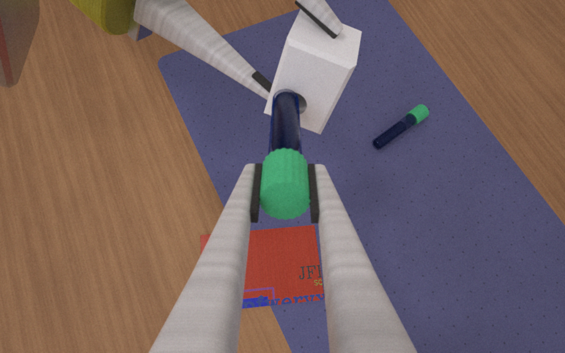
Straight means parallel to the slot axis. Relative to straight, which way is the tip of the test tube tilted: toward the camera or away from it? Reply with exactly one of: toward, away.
away

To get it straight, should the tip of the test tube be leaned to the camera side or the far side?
Lean it 13° to the camera side.

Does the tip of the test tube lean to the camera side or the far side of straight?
It leans to the far side, by 13°.

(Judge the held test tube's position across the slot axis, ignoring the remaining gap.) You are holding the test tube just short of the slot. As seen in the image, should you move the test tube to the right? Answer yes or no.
Yes

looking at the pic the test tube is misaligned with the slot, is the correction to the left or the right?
to the right

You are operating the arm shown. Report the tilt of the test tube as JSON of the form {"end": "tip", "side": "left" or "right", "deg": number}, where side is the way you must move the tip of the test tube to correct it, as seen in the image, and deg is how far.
{"end": "tip", "side": "right", "deg": 9}

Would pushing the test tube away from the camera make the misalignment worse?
No
